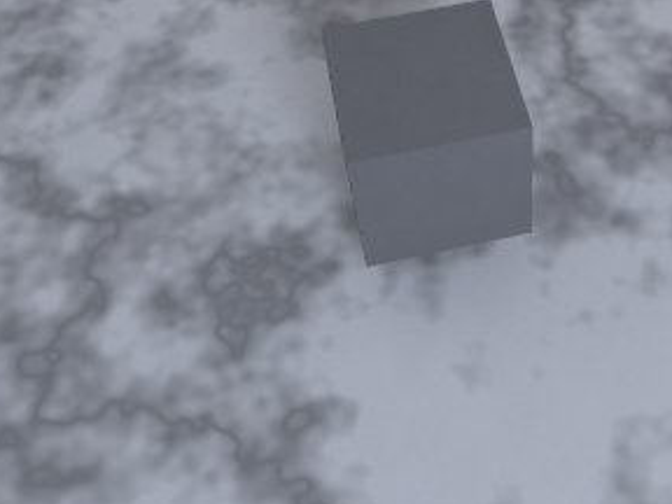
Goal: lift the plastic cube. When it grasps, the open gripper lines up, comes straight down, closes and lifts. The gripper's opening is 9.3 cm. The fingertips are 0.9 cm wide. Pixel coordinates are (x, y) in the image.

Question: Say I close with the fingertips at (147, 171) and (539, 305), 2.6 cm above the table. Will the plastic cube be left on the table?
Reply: Yes.
